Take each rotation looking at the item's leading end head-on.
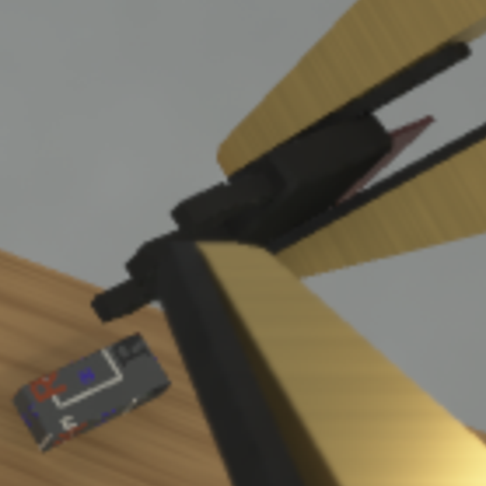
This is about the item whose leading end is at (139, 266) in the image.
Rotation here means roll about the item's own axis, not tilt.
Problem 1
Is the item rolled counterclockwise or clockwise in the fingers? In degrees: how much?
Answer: Counterclockwise, 8.6 degrees
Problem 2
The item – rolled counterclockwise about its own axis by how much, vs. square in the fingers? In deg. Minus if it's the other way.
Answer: 8.6
